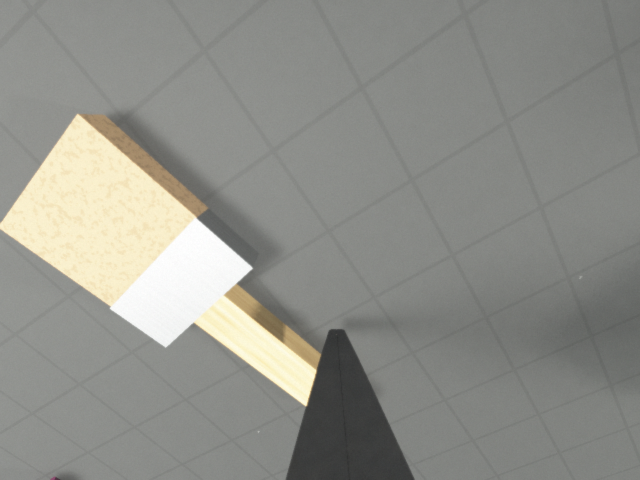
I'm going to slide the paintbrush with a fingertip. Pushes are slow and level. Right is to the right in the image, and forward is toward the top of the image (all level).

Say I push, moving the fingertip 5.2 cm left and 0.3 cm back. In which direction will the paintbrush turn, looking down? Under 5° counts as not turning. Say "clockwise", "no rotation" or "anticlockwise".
clockwise

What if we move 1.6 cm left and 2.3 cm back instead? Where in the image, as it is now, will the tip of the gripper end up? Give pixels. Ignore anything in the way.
(301, 374)
